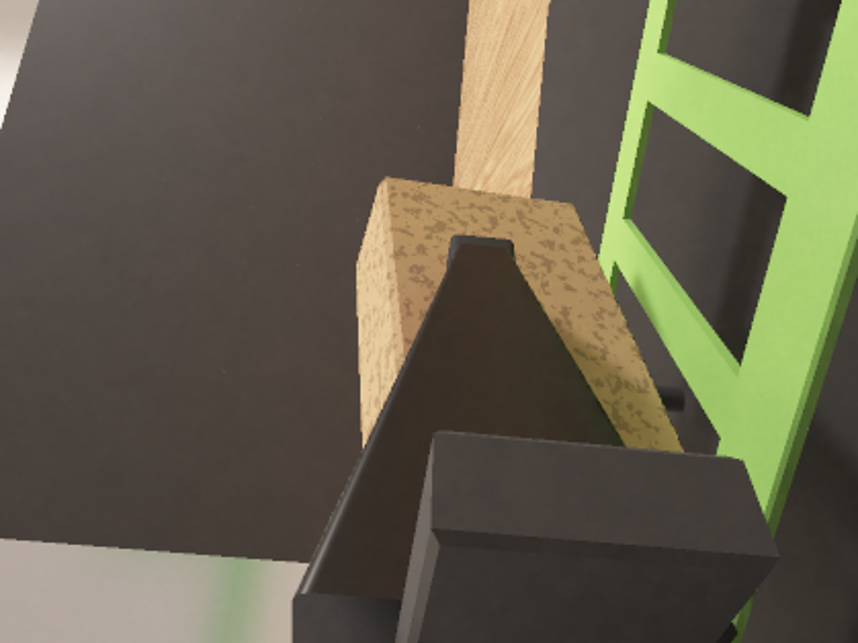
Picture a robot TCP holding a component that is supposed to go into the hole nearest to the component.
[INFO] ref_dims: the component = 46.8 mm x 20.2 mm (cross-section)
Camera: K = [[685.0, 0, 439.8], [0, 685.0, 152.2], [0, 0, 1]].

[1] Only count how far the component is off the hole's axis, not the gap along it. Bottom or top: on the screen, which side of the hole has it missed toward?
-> top
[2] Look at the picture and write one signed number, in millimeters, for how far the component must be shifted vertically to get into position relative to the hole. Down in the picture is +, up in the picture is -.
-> +5.2 mm
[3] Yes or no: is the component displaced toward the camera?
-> Yes
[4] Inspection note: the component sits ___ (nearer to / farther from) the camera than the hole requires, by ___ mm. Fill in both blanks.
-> Nearer to, 3.5 mm
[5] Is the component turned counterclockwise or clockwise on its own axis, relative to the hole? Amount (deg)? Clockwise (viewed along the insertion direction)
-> 17° clockwise
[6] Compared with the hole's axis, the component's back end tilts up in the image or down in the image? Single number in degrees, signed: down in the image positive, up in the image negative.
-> 1
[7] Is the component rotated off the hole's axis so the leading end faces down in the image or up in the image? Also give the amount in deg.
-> 1° up
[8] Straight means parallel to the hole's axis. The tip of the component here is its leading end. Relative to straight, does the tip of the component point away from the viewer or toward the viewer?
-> away
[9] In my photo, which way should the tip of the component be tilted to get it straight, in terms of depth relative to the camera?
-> Toward the camera
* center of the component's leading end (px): (596, 351)
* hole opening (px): (641, 391)
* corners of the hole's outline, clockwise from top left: (614, 259), (720, 438), (680, 584), (592, 362)
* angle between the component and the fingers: 82°
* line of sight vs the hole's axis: 70°
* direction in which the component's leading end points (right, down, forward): [0.96, 0.15, 0.25]
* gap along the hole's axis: 0.0083 m
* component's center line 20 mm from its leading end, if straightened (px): (467, 339)
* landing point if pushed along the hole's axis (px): (649, 357)
